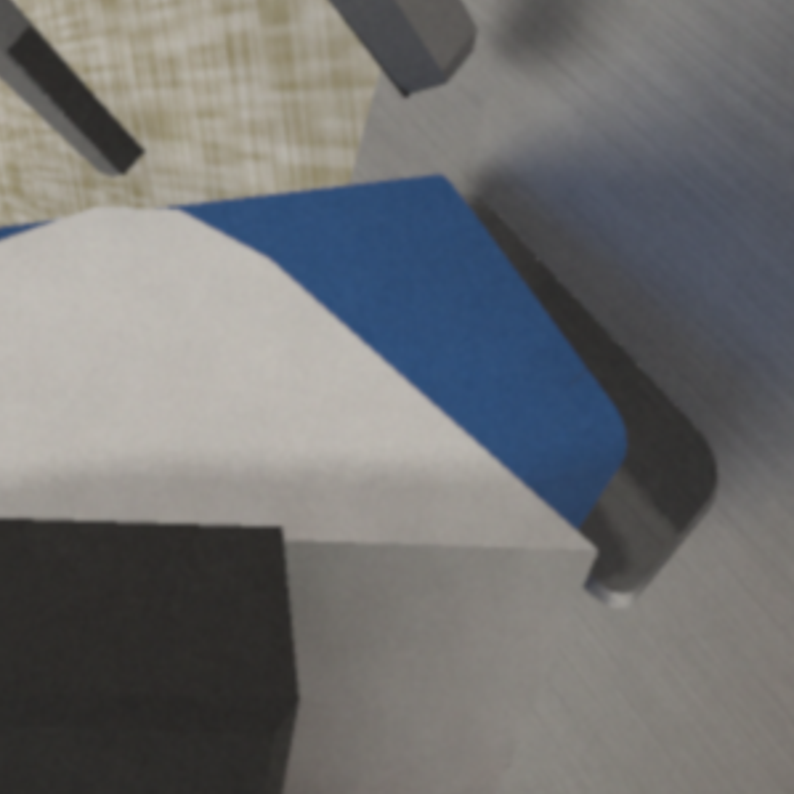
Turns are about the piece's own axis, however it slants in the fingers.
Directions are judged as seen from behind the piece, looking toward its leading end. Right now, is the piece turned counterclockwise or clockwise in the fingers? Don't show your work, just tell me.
clockwise
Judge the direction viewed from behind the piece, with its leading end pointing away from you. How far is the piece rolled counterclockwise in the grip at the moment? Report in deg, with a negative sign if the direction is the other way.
-11
